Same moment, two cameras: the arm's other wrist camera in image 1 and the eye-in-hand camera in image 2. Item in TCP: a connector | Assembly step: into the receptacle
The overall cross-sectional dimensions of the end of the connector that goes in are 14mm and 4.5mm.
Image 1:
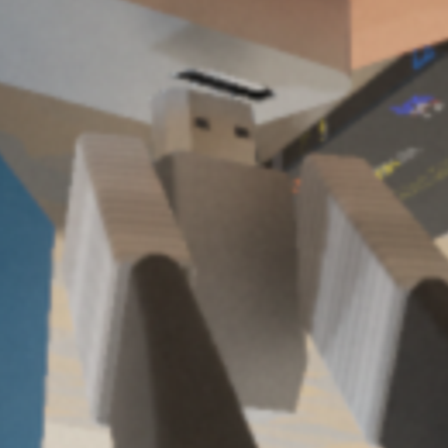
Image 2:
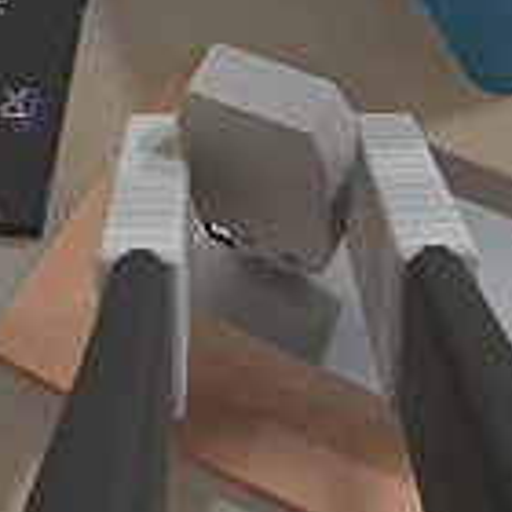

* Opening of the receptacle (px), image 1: (228, 84)
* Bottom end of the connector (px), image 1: (207, 100)
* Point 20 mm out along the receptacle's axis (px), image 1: (225, 242)
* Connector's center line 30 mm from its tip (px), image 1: (225, 346)
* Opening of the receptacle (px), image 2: (249, 238)
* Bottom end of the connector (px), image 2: (277, 249)
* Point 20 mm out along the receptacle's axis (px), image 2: (251, 151)
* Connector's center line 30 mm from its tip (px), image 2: (265, 125)
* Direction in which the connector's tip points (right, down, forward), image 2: [0.09, 0.58, 0.81]
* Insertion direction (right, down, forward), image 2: [0.01, 0.64, 0.77]
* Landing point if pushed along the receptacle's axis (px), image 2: (276, 264)
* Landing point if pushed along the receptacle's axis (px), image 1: (208, 71)

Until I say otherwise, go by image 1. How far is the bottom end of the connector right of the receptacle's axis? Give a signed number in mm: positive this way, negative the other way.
-2.5

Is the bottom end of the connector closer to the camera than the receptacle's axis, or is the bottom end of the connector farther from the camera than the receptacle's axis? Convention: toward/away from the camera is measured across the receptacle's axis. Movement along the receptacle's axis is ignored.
Closer

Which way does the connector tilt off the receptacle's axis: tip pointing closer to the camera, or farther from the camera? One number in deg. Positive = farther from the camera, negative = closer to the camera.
3

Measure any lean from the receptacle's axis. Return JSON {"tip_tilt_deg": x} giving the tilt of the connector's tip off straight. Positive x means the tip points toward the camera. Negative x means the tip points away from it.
{"tip_tilt_deg": -3}

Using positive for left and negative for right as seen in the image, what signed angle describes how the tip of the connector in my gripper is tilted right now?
5°

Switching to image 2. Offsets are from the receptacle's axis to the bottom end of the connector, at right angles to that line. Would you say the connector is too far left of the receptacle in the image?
No
